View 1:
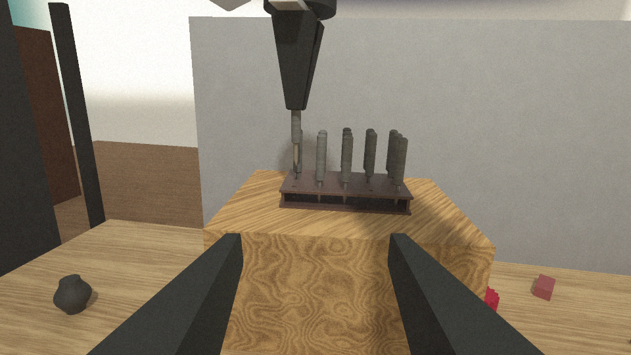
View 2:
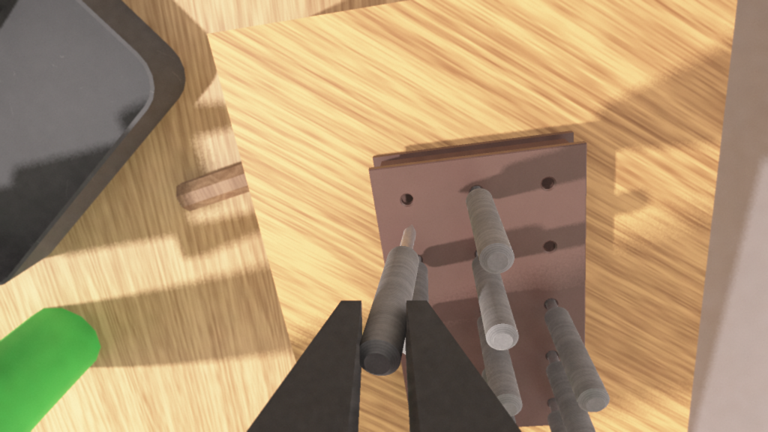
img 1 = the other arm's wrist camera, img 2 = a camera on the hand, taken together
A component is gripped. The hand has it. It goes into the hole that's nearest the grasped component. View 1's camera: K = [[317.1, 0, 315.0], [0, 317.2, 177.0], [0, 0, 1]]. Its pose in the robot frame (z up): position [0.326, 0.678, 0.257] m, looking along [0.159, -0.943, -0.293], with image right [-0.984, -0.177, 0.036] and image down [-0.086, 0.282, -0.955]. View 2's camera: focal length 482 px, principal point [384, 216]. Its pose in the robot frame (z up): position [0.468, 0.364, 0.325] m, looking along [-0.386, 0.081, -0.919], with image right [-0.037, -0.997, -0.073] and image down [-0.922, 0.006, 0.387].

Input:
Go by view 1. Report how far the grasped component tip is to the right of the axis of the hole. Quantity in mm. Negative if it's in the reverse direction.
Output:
1.8

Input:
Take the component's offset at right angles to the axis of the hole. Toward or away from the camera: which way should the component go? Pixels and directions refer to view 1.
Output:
Toward the camera

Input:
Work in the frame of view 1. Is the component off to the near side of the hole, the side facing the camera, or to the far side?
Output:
far

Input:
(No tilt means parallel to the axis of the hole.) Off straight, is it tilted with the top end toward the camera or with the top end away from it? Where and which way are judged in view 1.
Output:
Top toward

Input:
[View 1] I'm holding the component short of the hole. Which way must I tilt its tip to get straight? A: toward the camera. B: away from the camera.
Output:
A
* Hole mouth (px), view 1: [294, 186]
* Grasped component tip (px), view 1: [296, 166]
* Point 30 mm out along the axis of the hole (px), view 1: [294, 158]
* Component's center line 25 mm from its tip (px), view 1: [296, 142]
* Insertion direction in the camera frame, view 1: [-0.04, 0.96, 0.29]
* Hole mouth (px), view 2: [407, 200]
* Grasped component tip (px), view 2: [411, 225]
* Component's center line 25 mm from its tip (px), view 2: [403, 258]
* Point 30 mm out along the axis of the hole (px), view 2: [404, 232]
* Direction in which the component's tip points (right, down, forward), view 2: [0.15, -0.38, 0.91]
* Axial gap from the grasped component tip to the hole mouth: 21.5 mm
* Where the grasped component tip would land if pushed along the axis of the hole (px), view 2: [412, 203]
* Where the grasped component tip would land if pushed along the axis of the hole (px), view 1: [296, 185]
